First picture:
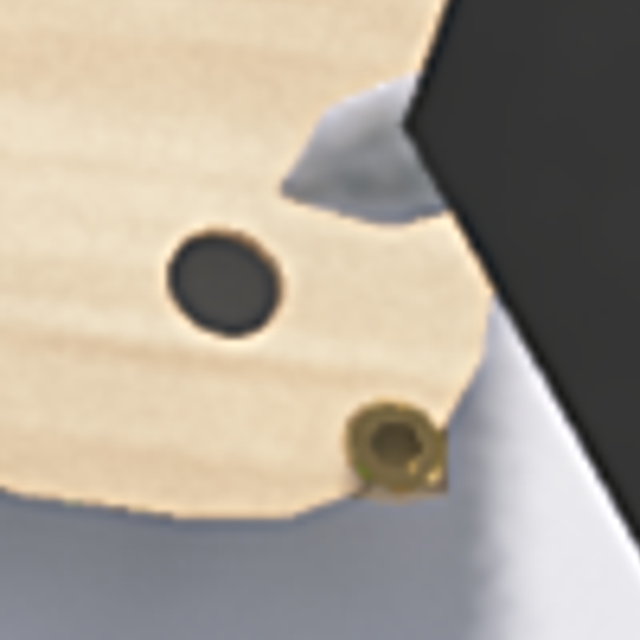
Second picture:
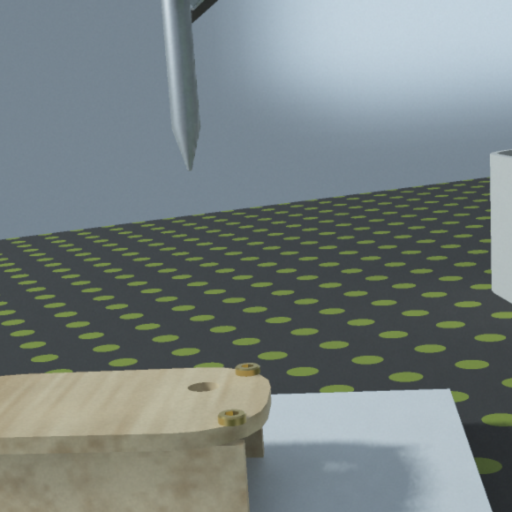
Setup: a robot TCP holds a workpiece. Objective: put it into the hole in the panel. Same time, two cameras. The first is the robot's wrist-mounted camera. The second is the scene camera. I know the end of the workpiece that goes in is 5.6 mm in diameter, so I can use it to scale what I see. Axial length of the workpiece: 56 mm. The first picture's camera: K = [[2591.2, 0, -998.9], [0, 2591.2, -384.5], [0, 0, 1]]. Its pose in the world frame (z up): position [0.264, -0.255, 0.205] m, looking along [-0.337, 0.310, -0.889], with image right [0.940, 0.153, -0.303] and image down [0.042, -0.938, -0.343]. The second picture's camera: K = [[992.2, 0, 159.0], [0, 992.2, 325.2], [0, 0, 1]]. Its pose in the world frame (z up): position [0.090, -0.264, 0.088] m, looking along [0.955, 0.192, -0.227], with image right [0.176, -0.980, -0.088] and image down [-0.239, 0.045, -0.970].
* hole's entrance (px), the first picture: (225, 282)
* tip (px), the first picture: (286, 191)
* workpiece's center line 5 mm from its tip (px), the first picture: (339, 173)
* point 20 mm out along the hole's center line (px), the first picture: (268, 240)
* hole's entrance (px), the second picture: (203, 386)
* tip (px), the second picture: (189, 170)
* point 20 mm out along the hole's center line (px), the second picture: (195, 291)
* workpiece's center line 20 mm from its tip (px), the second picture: (181, 68)
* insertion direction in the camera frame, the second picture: [0.09, 0.97, 0.23]
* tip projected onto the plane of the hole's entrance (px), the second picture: (207, 389)
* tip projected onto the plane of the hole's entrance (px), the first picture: (186, 297)
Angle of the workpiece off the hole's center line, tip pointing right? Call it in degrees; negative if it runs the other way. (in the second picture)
0
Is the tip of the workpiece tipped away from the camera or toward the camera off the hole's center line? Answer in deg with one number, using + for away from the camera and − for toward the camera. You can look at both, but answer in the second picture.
-18
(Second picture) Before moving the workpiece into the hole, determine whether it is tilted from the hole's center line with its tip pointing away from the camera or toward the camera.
toward
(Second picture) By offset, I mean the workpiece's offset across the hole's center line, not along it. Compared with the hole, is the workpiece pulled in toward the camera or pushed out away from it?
Pulled in
